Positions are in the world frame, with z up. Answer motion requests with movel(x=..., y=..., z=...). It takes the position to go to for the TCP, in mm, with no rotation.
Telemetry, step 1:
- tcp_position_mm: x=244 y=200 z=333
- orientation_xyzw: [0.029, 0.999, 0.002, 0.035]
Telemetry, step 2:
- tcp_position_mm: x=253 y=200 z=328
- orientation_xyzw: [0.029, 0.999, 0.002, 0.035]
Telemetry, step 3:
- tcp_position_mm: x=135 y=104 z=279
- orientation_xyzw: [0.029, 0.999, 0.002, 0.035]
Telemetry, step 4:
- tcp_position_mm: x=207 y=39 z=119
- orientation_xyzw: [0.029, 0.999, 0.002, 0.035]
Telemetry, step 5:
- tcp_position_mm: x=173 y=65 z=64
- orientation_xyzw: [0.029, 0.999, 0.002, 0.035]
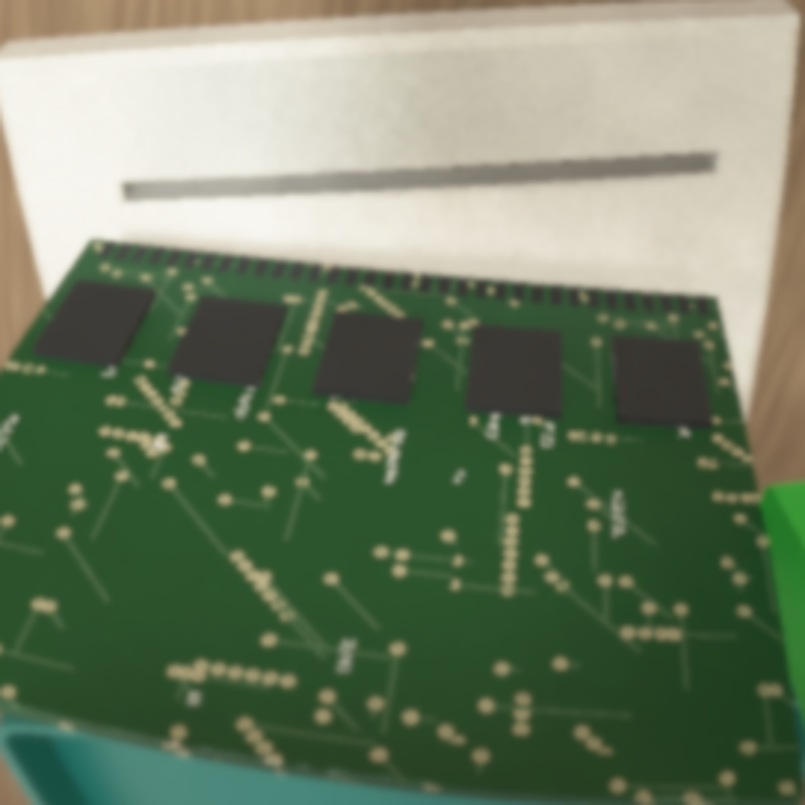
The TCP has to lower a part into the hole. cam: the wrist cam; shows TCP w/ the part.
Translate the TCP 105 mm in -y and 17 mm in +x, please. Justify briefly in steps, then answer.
Now at x=173 y=65 z=64
Move by x=17 y=-105 z=0
x: 173 + 17 = 190
y: 65 - 105 = -40
z: 64 + 0 = 64
Answer: movel(x=190, y=-40, z=64)
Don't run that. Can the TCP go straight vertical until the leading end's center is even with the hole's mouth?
movel(x=173, y=65, z=51)
